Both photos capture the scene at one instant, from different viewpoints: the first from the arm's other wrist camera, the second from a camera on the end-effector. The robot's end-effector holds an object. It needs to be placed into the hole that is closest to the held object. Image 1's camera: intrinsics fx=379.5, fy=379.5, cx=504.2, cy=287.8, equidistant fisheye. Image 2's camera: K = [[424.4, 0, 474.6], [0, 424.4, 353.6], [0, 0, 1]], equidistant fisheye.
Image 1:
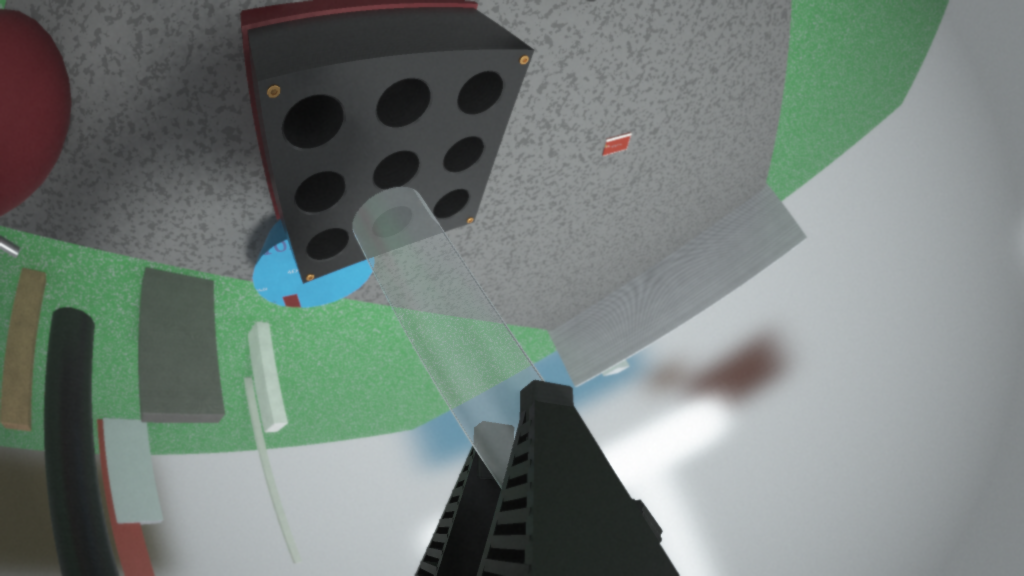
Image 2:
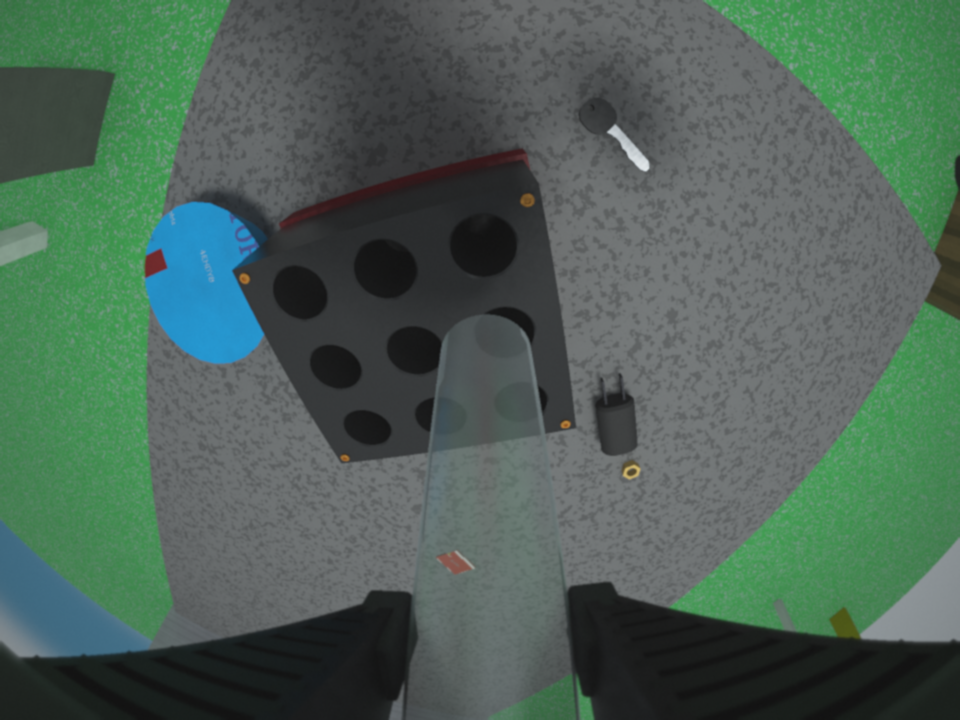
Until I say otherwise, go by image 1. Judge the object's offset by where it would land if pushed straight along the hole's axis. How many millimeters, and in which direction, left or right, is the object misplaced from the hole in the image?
9 mm, right
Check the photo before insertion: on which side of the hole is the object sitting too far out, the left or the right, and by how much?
The right, 9 mm
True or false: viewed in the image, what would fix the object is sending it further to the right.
False
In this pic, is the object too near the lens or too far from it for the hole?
Too far
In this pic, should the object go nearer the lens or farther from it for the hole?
Nearer
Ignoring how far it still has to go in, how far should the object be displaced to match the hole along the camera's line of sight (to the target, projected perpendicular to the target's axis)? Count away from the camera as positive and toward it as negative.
-5 mm
